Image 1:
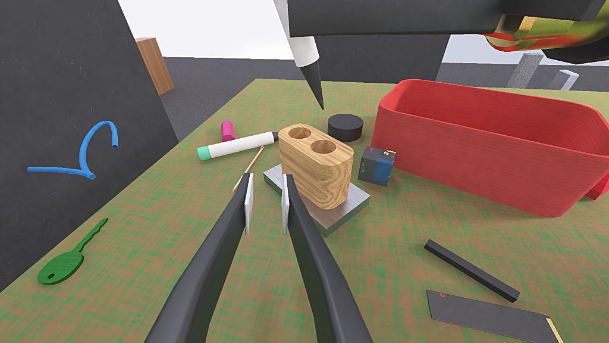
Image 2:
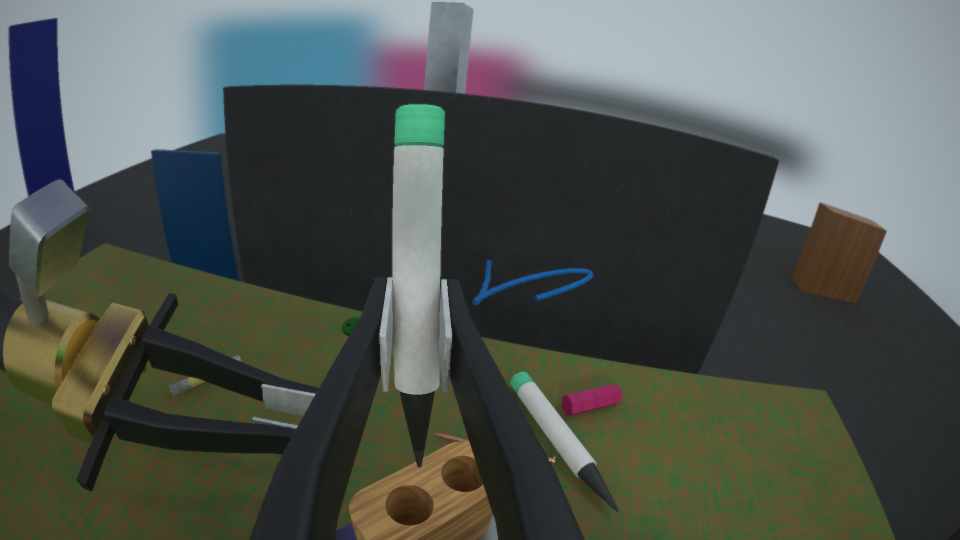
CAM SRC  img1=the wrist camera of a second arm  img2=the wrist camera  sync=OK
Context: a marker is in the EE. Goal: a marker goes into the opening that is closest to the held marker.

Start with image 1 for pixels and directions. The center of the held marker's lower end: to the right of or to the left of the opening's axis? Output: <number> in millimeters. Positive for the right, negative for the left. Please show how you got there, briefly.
Bottom at (323, 109), opening at (323, 146)
Gap along the axis ≈ 29.9 mm
Pushed straight in, it lands at (321, 143)
Its miss has a component of 1.4 px to the left
Scale that way ≈ 1.23 px/mm
Offset = 1.4 / 1.23 = 1.1 mm
Answer: -1.1
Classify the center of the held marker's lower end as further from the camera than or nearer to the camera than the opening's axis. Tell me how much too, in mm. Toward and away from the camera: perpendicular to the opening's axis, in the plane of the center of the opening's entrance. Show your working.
Image 1: bottom at (323, 109), opening at (323, 146)
Image 2: bottom at (419, 466), opening at (409, 504)
Let g be the gap along the axis, d the offset away from image 1's camera, and s the offset to the right in image 1
s ≈ -1.1 mm
In image 1 it looks 27.5 mm out along the axis: 0.84 g + 0.54 d = 27.5
In image 2 it looks 4.4 mm across the axis (right is positive): 0.98 d - 0.22 s = 4.4
Solving: g = 30.0 mm, d = 4.2 mm
Answer: further, 4.2 mm
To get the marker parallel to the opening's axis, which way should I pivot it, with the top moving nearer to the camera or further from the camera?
further
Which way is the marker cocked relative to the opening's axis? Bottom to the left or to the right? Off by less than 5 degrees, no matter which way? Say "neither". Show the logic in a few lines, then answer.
Bottom at (323, 109)
30 mm back along its center line: (310, 69)
If it were straight, that would be at (324, 65)
The difference has a component of 14.1 px to the left
At about 1.52 px/mm, that's 14.1 / 1.52 = 9.3 mm
Its top leans asin(9.3 / 30) = 18° that way, so its bottom points to the right
Answer: right
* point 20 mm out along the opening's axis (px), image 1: (324, 124)
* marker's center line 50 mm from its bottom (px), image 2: (416, 345)
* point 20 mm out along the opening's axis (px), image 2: (408, 480)
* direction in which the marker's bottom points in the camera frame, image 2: [-0.03, 0.98, 0.18]
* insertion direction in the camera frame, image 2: [-0.10, 0.87, 0.48]
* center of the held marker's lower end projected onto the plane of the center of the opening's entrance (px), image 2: (419, 504)
